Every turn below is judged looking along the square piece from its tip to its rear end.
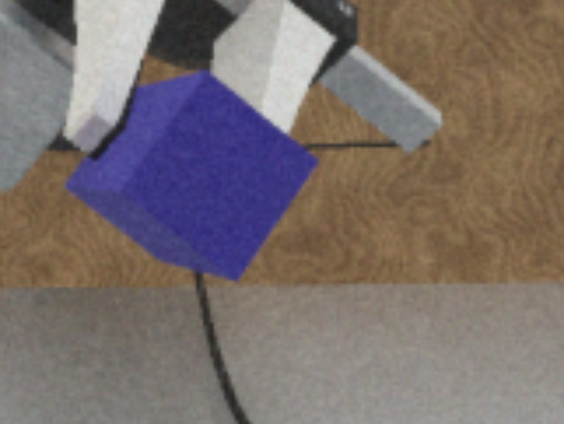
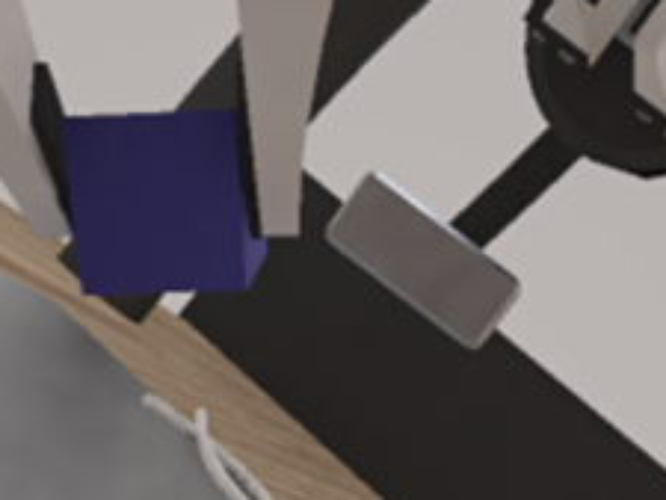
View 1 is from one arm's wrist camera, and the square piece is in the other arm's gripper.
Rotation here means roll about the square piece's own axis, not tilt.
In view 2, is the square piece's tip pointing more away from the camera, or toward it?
Away
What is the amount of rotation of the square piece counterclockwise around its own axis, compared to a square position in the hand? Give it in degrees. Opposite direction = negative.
-2
